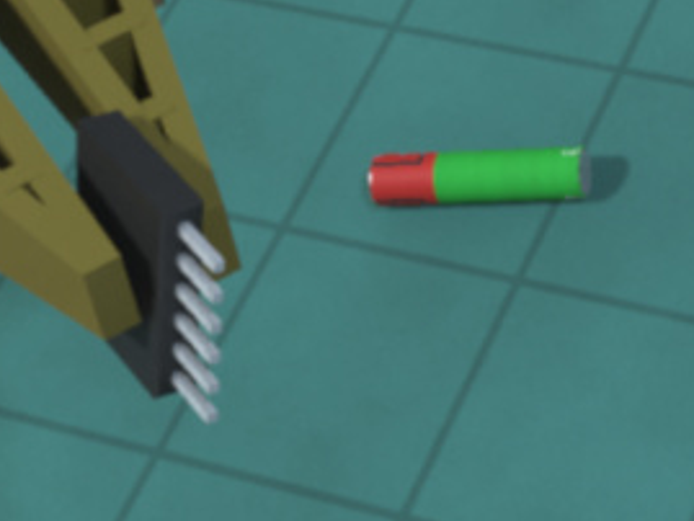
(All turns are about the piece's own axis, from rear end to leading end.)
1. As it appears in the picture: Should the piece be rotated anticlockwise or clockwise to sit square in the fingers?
anticlockwise
